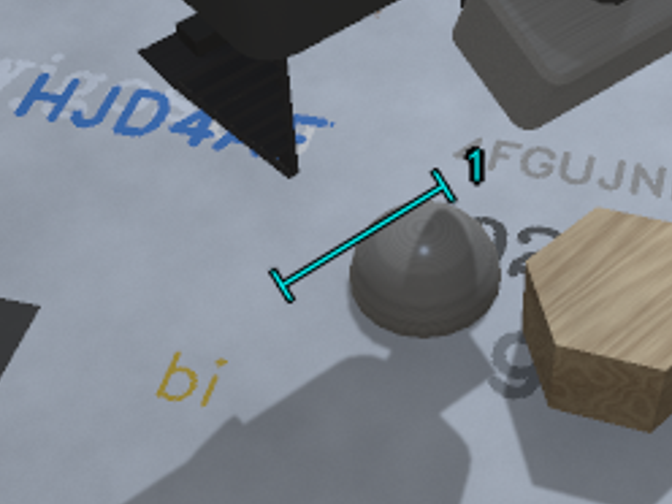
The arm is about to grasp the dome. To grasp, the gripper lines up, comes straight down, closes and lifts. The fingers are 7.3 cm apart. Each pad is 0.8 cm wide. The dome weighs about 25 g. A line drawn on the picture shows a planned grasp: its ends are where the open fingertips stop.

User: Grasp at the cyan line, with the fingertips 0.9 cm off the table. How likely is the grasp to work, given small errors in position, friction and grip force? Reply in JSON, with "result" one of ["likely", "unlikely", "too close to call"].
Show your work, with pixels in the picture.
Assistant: Open fingertips: [281, 285] and [443, 186]
Way in: clear.
The fingers overlap it by 1.0 cm from their tips.
They only catch its edge, so the first finger pushes it aside.
Answer: {"result": "unlikely"}
